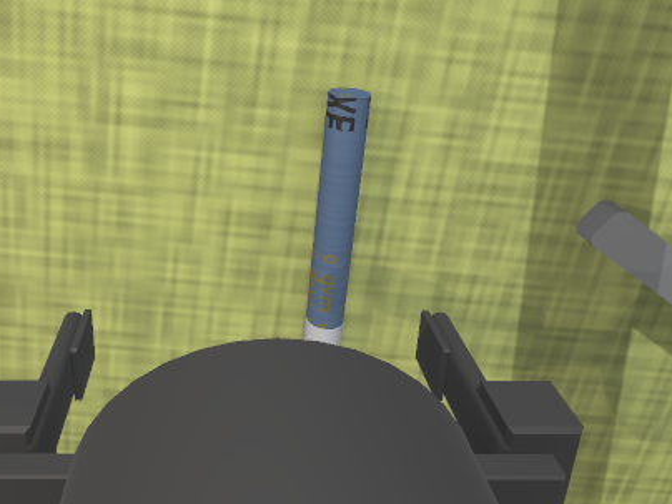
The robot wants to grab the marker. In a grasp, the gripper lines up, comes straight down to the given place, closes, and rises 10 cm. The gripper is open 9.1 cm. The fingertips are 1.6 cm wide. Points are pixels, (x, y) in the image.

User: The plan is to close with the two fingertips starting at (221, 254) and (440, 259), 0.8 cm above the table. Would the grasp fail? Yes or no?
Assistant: No
